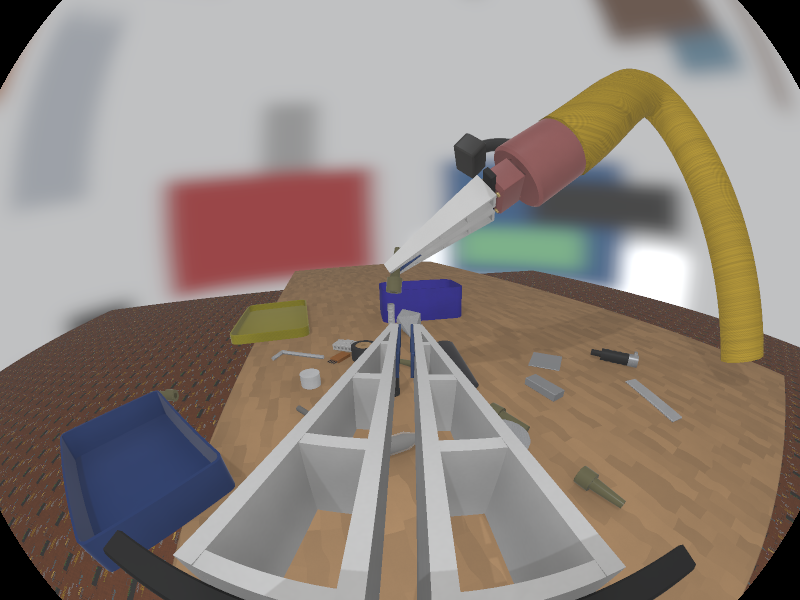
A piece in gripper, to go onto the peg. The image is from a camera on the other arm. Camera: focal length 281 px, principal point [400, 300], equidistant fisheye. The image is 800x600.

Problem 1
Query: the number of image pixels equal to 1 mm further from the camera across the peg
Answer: 0.3
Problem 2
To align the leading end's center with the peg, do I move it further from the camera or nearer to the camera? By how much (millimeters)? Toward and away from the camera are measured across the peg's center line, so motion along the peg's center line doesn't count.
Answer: Hard to tell from this view: somewhere between 8.0 mm nearer and 8.0 mm further. A closer look or another angle would help.
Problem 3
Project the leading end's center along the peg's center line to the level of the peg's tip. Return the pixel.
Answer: [393, 304]
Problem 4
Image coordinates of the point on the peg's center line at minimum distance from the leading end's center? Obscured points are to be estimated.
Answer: [390, 291]
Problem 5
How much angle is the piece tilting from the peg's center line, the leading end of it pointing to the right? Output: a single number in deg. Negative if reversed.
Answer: -8
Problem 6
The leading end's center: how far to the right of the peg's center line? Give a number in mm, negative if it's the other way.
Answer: 2.8
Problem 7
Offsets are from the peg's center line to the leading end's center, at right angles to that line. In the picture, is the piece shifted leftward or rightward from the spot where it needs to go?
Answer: It's shifted rightward.
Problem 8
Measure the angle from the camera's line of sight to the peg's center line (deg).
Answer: 76 degrees
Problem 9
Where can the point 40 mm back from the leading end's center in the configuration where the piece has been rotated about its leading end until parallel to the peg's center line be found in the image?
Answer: [391, 248]
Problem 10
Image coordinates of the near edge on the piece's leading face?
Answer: [393, 290]
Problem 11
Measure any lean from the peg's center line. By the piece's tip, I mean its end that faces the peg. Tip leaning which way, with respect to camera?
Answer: Toward the camera.
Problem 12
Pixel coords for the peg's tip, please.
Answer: [390, 303]
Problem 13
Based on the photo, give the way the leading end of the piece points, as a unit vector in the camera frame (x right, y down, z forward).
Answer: [-0.09, 0.98, -0.16]
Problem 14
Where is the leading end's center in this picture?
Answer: [393, 292]
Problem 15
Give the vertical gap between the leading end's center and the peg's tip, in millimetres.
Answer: 11.4 mm
